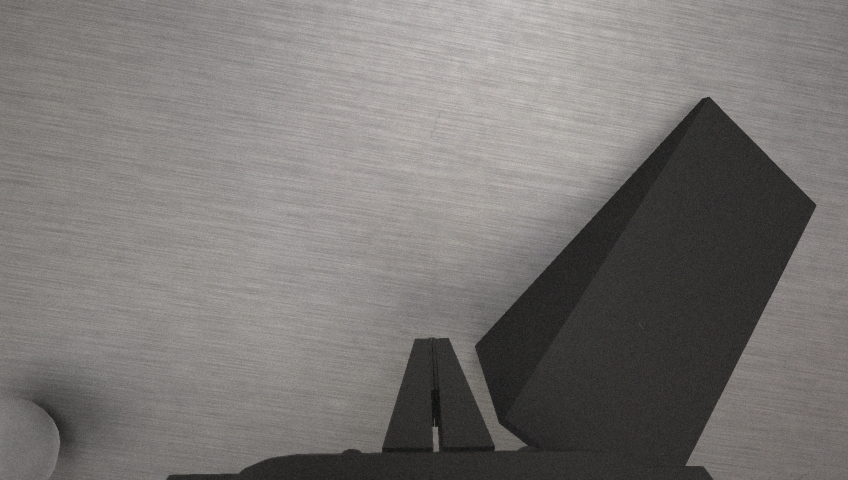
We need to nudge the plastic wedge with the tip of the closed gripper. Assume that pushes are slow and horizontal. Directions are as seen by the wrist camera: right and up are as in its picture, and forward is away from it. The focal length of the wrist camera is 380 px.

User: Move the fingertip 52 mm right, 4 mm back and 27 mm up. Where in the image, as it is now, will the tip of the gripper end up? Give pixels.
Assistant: (597, 272)

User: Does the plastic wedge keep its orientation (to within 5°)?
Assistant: No

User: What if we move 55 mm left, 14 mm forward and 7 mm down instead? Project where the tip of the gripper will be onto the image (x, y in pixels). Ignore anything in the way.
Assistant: (279, 362)

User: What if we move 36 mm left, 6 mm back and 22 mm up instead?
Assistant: (314, 289)
